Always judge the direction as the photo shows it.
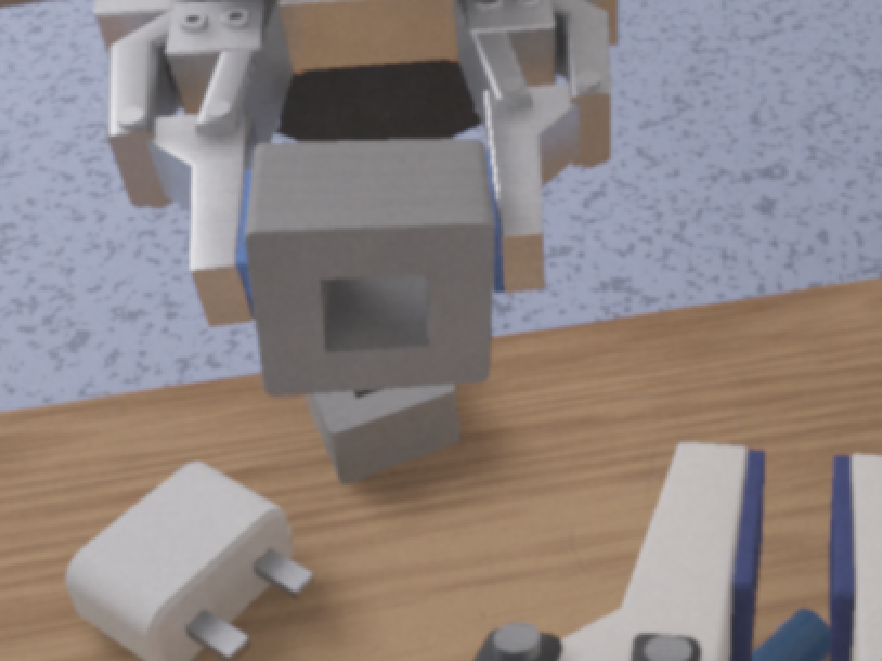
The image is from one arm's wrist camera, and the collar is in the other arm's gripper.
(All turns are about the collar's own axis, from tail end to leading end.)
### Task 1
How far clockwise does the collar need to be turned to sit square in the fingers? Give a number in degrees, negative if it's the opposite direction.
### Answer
-5
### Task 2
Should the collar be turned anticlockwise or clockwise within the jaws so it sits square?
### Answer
anticlockwise
